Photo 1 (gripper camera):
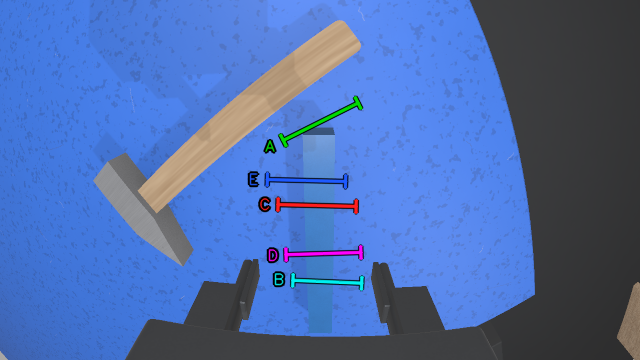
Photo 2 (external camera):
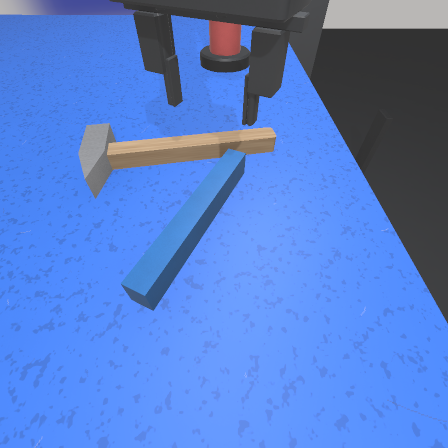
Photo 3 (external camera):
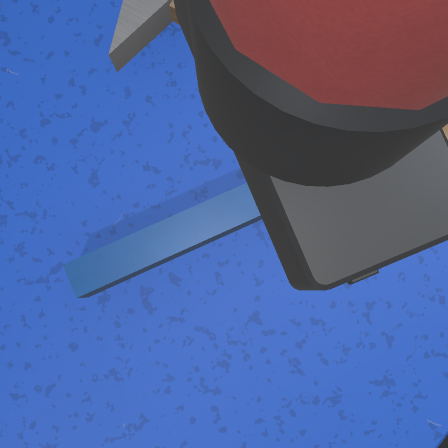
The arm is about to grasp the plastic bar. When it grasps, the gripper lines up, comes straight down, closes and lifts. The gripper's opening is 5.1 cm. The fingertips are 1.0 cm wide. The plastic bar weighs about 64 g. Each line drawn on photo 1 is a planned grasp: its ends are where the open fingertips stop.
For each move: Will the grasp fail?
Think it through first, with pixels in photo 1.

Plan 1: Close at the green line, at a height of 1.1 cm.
Open fingertips: (283, 140) and (358, 102)
Way in: clear.
The fingers overlap it by 1.3 cm from their tips.
They only catch its edge, so the first finger pushes it aside.
Answer: Yes
